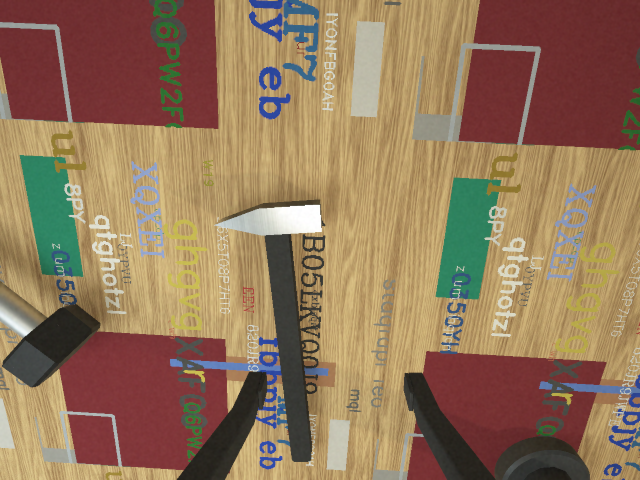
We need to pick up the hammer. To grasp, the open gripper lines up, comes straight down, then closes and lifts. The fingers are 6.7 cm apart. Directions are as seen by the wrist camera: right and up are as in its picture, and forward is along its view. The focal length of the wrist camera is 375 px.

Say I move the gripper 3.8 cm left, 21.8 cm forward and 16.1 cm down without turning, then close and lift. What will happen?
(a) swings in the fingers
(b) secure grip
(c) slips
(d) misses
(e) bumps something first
a

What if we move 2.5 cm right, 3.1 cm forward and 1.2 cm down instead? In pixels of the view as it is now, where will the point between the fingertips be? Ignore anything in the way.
(375, 381)

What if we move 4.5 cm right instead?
(426, 380)
